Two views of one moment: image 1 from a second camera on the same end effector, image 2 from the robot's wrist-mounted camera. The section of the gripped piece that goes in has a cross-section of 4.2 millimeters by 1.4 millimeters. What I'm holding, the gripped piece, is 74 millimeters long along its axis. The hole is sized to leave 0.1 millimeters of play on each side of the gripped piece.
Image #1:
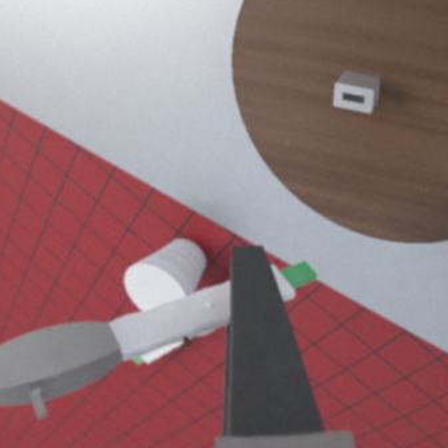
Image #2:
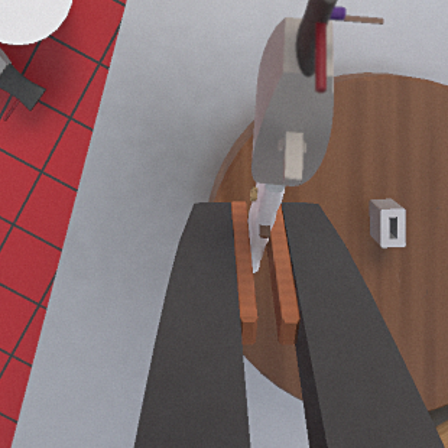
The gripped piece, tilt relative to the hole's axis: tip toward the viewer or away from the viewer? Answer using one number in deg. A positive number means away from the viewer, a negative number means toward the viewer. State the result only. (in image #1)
-11
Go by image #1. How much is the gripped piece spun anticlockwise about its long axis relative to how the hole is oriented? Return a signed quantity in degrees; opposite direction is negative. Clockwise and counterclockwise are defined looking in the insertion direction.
-8
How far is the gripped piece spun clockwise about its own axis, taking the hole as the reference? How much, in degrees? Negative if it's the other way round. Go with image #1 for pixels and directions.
8
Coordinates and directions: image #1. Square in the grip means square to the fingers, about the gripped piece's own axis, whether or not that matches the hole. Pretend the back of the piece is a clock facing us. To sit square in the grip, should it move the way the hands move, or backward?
It should move backward, 6°.
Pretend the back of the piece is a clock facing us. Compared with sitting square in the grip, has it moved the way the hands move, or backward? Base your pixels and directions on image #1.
It has moved the way the hands move, 6°.
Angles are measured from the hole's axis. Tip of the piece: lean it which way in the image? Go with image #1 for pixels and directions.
Left
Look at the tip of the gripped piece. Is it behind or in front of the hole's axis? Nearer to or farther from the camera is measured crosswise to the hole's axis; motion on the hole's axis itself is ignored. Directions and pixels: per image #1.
Behind
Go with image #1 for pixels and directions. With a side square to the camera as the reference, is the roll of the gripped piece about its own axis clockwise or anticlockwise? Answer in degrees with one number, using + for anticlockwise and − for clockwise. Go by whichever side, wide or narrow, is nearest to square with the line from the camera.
34
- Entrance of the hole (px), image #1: (353,98)
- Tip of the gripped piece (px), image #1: (310,269)
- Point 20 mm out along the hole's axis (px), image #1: (326,139)
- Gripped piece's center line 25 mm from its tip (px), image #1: (197,313)
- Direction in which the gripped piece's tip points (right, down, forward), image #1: [0.90, -0.24, 0.37]
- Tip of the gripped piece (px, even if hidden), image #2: (248,259)
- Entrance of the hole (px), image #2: (393,228)
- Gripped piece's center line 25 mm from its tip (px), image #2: (263,208)
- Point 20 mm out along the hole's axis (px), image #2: (431,263)
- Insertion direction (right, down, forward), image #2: [0.01, -0.09, 1.00]
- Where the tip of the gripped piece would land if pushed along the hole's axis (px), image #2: (240,230)
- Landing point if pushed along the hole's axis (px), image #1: (333,225)
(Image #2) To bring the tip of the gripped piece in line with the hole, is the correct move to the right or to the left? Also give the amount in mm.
30.0 mm right
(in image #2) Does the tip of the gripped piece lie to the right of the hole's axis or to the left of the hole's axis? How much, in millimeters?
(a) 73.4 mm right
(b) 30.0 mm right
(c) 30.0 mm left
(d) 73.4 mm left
c
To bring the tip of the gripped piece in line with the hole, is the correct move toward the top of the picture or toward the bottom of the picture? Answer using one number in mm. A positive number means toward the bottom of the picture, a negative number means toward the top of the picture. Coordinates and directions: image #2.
-0.6
